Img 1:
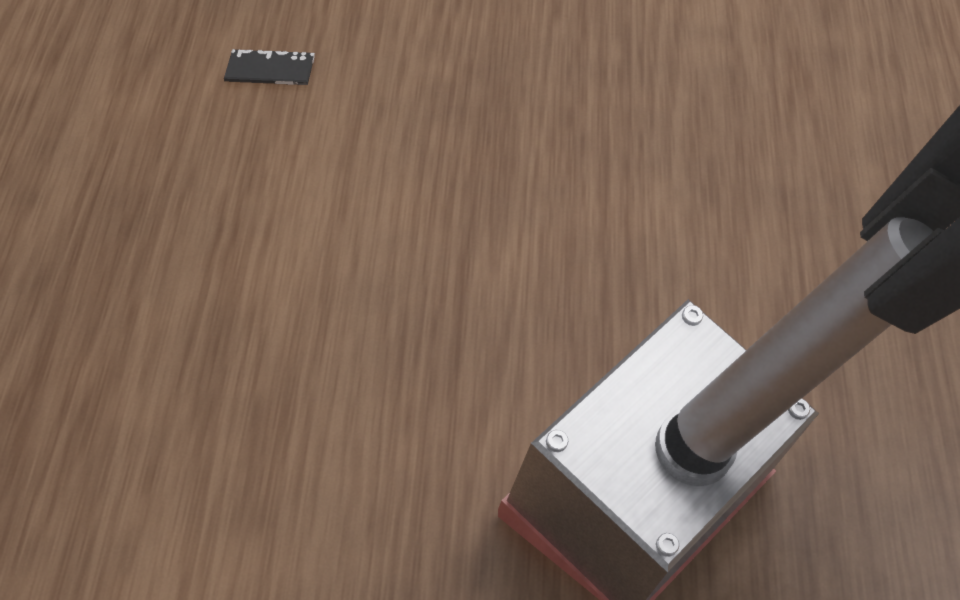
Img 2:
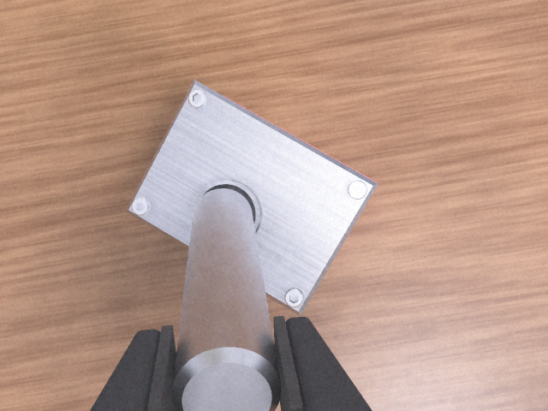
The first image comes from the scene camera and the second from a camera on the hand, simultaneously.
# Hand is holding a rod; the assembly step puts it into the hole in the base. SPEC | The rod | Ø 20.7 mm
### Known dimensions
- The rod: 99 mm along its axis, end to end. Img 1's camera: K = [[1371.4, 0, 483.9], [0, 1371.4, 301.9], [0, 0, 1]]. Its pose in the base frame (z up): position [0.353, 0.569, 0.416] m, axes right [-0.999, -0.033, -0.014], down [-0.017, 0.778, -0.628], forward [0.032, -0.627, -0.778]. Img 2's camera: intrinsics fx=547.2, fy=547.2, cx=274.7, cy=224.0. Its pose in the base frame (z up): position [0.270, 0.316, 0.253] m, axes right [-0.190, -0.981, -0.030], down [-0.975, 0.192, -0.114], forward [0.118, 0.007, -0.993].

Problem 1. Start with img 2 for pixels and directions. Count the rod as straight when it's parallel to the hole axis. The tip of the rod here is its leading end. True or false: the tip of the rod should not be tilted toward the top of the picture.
True
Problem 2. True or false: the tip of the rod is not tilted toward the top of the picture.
False
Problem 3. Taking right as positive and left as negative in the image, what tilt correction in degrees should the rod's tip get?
13°
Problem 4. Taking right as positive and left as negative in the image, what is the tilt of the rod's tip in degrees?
-13°
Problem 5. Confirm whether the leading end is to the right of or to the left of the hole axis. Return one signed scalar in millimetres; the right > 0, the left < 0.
-0.1
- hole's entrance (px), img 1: [699, 441]
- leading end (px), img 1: [702, 435]
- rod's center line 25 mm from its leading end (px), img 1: [751, 393]
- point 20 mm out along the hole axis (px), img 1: [717, 413]
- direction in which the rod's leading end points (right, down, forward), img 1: [-0.47, 0.56, 0.68]
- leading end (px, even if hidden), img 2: [222, 214]
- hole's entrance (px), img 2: [225, 214]
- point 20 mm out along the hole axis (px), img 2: [211, 218]
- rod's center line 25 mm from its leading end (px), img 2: [223, 242]
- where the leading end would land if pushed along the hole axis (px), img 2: [225, 213]
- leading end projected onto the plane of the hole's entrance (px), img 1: [698, 441]
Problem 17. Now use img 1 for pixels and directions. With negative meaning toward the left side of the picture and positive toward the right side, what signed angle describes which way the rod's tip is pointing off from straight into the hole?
-20°
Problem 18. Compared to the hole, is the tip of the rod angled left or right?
Left.
